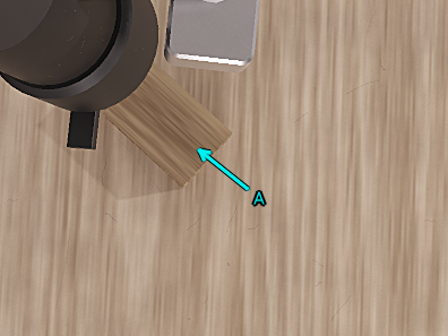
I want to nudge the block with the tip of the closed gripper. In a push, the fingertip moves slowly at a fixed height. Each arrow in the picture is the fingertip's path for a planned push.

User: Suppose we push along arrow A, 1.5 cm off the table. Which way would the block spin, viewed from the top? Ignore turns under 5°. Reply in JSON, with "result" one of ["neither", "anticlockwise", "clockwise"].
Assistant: {"result": "neither"}
